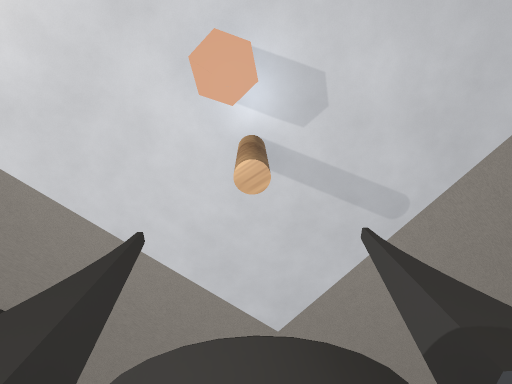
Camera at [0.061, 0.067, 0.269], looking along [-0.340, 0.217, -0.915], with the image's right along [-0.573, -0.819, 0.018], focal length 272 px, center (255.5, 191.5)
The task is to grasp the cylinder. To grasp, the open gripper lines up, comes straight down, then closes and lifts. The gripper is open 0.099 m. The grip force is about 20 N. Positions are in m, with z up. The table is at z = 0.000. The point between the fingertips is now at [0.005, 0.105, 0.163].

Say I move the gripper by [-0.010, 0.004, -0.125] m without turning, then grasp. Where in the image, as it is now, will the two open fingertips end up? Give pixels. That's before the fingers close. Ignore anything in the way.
[199, 168] and [310, 167]

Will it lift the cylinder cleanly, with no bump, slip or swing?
Yes

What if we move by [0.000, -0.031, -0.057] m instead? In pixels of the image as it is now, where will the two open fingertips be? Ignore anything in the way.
[214, 160] and [372, 157]

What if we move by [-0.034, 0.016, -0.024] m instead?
[180, 267] and [347, 263]

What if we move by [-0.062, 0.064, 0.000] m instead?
[140, 364] and [310, 360]

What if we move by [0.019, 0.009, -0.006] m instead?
[105, 210] and [320, 206]
